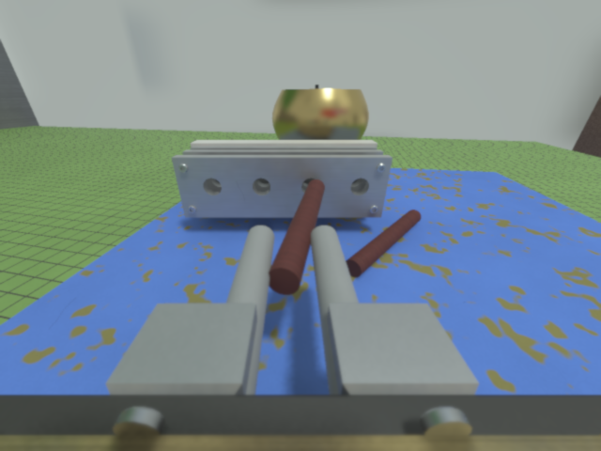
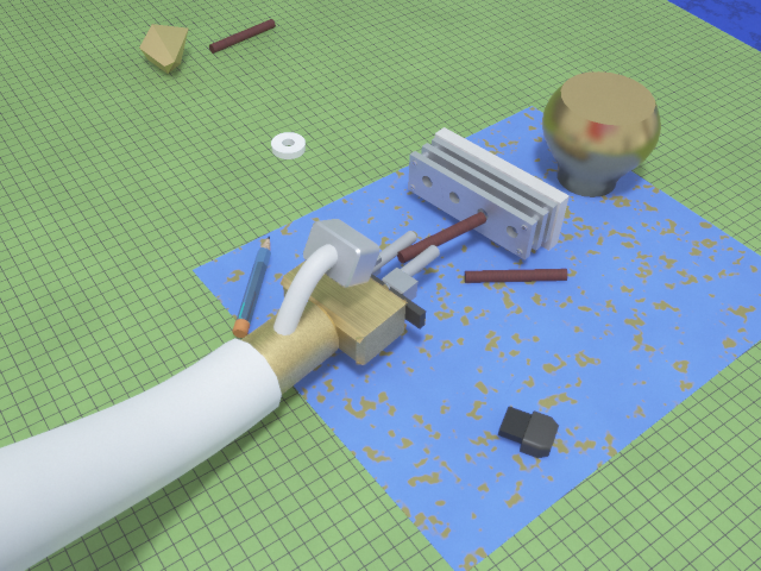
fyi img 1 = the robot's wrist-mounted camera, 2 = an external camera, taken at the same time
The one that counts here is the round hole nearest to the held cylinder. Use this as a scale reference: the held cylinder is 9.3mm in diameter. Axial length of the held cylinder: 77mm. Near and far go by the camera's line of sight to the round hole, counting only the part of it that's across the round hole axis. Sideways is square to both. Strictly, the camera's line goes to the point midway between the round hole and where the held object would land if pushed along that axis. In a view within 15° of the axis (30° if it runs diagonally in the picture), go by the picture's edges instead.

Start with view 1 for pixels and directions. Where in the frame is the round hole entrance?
(310, 187)
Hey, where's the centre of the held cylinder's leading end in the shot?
(316, 187)
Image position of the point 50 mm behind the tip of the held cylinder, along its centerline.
(300, 232)
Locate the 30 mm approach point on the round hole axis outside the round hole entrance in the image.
(315, 209)
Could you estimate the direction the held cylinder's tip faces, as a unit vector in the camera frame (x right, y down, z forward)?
[0.20, -0.45, 0.87]
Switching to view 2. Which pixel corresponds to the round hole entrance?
(482, 214)
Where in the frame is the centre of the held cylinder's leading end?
(482, 217)
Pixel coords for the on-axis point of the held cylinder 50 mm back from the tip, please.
(430, 243)
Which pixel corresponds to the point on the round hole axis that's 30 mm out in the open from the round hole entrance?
(457, 233)
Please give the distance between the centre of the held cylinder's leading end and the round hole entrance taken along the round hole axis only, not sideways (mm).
4.2 mm
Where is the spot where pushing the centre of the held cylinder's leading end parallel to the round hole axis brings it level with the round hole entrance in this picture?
(485, 214)
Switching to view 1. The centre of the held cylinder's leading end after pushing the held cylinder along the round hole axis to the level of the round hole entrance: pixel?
(315, 185)
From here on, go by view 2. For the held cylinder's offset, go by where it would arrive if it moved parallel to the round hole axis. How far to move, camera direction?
2.4 mm away from the camera.
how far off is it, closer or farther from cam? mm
closer, 2.4 mm
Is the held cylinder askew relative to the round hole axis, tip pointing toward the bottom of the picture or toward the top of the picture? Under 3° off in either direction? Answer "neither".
Down
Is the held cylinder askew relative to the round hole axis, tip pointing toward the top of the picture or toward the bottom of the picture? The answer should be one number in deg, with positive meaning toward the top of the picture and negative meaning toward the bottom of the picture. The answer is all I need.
-10.1
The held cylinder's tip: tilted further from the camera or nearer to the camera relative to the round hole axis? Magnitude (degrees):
Nearer, 6.0°
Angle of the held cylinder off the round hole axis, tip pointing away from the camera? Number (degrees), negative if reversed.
-6.0
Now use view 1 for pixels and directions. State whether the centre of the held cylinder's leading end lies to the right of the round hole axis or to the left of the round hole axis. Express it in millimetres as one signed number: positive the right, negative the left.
2.9
